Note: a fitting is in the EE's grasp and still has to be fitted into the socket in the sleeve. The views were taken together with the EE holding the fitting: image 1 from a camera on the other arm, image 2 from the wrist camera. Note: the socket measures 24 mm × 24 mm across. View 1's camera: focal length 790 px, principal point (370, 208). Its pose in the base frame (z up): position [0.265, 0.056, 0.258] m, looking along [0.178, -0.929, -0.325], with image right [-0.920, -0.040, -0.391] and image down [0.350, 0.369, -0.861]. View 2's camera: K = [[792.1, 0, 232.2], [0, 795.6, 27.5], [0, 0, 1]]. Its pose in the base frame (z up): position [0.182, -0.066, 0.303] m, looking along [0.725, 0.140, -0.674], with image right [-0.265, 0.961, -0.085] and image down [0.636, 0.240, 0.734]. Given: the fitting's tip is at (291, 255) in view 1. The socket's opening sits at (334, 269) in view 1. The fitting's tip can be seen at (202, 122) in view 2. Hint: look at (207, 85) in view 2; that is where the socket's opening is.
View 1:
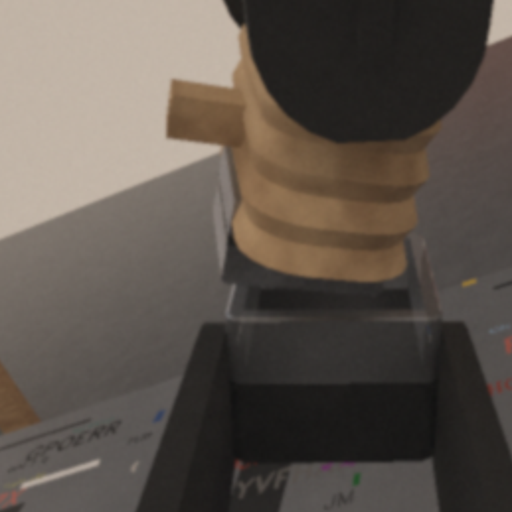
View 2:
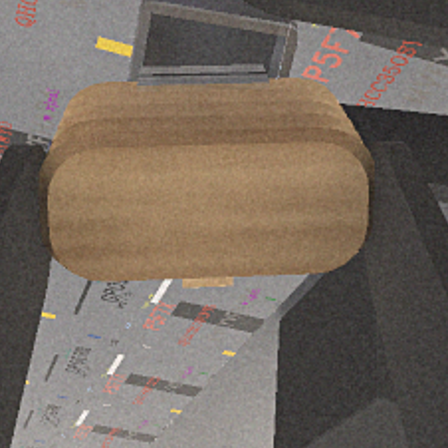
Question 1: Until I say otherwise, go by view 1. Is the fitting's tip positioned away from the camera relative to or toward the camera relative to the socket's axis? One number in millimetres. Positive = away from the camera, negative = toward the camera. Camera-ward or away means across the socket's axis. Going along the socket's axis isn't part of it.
-0.1
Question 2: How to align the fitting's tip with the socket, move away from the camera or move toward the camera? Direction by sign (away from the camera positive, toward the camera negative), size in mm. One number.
0.1
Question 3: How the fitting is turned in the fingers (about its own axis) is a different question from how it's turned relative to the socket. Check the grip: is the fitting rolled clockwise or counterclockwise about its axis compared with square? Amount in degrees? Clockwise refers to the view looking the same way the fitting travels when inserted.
0°
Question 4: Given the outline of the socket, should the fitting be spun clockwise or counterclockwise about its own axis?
Clockwise
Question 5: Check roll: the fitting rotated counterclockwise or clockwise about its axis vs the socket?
Counterclockwise
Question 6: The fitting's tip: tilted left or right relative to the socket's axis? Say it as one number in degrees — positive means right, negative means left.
-11
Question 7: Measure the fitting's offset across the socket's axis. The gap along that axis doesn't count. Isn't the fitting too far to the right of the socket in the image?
No
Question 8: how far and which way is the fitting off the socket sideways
6.2 mm left
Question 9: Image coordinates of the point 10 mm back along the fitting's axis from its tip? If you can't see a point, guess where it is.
(304, 191)
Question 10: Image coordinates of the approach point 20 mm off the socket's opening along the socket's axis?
(335, 138)
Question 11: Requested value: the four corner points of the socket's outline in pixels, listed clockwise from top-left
(259, 236), (409, 236), (425, 309), (243, 310)
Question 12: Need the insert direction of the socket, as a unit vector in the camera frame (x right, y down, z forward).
[-0.02, 0.93, 0.37]
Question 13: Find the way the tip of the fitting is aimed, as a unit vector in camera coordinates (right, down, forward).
[-0.21, 0.91, 0.35]
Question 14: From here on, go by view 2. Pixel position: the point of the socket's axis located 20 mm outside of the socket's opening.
(207, 146)
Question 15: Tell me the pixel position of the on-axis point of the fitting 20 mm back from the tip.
(206, 166)
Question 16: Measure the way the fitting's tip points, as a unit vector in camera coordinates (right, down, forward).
[-0.07, -0.23, 0.97]
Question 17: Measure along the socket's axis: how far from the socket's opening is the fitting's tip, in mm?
2.5 mm
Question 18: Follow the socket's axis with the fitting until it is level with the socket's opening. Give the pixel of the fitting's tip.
(202, 115)
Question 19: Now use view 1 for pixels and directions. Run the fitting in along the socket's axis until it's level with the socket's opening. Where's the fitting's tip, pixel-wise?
(291, 270)
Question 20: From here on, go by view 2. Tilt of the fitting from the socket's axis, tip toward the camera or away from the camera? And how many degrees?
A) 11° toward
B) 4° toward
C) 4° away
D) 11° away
D
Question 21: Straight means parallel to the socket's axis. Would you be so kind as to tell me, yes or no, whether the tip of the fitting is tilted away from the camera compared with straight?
Yes
